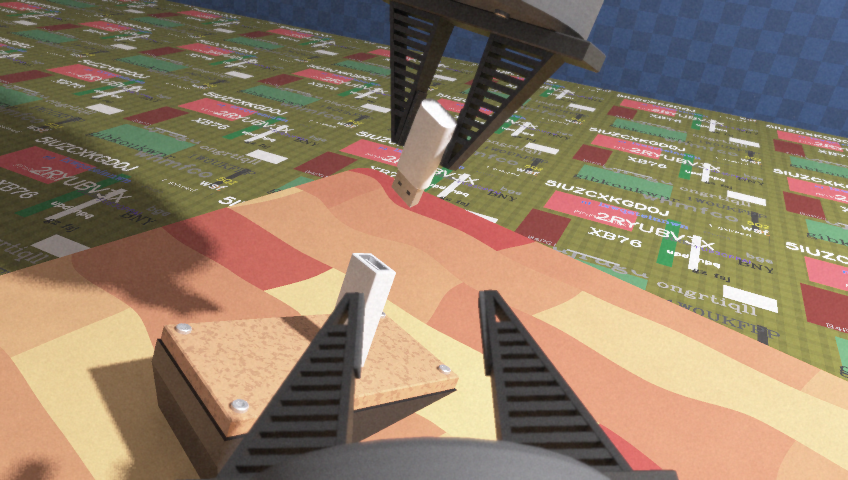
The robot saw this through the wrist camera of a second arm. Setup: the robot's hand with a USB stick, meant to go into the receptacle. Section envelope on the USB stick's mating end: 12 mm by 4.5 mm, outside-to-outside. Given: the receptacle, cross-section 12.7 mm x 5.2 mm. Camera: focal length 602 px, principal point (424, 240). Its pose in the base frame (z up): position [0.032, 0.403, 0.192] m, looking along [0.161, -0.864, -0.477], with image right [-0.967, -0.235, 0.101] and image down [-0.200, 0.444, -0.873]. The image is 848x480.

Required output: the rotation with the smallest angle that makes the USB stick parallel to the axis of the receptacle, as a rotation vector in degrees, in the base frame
[32, 7, 8]

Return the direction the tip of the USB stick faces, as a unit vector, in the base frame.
[0.29, -0.33, -0.90]

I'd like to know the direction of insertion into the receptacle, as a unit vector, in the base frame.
[0.18, 0.24, -0.96]

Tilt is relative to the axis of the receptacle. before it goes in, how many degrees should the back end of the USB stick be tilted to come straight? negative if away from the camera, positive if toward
-34°

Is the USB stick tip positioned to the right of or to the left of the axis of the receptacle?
Right

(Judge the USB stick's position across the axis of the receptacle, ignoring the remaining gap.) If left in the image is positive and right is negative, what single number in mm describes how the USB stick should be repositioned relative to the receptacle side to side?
+2.9 mm

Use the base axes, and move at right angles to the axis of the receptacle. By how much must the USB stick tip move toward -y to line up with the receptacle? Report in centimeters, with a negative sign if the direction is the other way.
-0.04

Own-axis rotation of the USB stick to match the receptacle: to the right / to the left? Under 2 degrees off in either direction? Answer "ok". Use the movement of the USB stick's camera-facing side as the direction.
Left

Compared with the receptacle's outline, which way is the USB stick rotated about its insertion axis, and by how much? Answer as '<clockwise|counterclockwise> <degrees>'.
counterclockwise 10

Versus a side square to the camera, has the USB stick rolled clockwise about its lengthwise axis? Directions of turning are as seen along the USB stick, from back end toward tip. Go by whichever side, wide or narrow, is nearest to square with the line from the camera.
Yes

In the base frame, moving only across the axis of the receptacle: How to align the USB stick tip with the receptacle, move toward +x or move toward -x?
+x
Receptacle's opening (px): (374, 262)
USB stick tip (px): (404, 195)
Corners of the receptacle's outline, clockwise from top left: (360, 255), (369, 255), (388, 269), (378, 269)
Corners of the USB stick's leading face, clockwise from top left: (390, 187), (399, 183), (418, 204), (409, 208)
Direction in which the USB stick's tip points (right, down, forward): [-0.29, 0.58, 0.76]
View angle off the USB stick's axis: 44 degrees
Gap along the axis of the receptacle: 3.06 cm
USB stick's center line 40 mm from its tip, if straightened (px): (437, 97)
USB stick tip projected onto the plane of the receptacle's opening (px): (380, 264)
